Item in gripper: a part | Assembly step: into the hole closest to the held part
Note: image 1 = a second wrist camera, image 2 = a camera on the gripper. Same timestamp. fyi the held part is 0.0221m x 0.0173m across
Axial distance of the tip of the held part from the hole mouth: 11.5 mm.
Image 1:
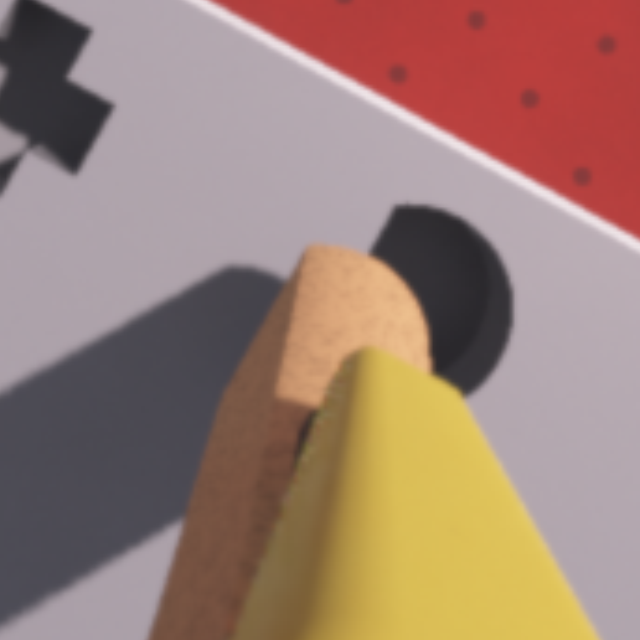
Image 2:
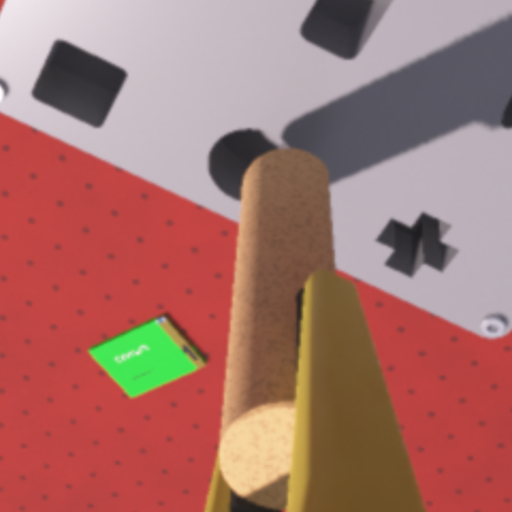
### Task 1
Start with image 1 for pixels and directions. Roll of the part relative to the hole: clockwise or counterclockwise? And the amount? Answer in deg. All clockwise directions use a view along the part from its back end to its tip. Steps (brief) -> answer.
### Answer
Across its tip, its midline runs from (249, 311) to (388, 386)
Matched to the hole, that would run from (249, 311) to (388, 386)
So it's rolled about 0°
So: 0°

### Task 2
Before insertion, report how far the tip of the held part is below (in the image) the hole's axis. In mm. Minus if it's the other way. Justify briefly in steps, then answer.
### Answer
Tip at (319, 349), hole at (408, 310)
Gap along the axis ≈ 11.5 mm
Pushed straight in, it lands at (313, 331)
Its miss has a component of 19.5 px down in the image
Scale that way ≈ 9.21 px/mm
Offset = 19.5 / 9.21 = 2.1 mm
So: 2.1

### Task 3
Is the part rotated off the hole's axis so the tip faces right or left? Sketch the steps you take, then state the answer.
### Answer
Tip at (319, 349)
10 mm back along its center line: (315, 378)
If it were straight, that would be at (325, 365)
The difference has a component of 10.1 px left
At about 10.43 px/mm, that's 10.1 / 10.43 = 1.0 mm
Its back end leans asin(1.0 / 10) = 6° that way, so its tip points right
So: Right

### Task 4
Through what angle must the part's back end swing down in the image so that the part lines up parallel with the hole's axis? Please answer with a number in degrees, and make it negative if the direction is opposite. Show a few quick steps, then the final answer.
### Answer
Tip at (319, 349)
10 mm back along its center line: (315, 378)
If it were straight, that would be at (325, 365)
The difference has a component of 12.2 px down in the image
At about 10.36 px/mm, that's 12.2 / 10.36 = 1.2 mm
Its back end leans asin(1.2 / 10) = 7° that way, so its tip points up in the image
So: -7

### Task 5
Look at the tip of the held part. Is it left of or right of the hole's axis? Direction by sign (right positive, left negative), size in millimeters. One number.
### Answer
-10.3

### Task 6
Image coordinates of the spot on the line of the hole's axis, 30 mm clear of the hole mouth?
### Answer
(443, 356)

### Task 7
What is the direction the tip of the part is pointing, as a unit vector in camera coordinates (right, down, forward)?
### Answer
[-0.01, -0.16, 0.99]

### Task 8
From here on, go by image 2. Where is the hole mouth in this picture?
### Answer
(252, 167)

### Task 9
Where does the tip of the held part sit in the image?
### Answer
(288, 187)

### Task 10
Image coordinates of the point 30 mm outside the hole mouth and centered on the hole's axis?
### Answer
(236, 241)

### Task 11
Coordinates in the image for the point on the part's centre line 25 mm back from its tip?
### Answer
(288, 242)

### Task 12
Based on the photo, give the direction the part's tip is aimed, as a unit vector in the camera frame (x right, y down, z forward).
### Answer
[0.00, -0.36, 0.93]

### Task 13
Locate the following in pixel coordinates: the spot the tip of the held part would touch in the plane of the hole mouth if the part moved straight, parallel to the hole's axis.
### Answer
(292, 161)
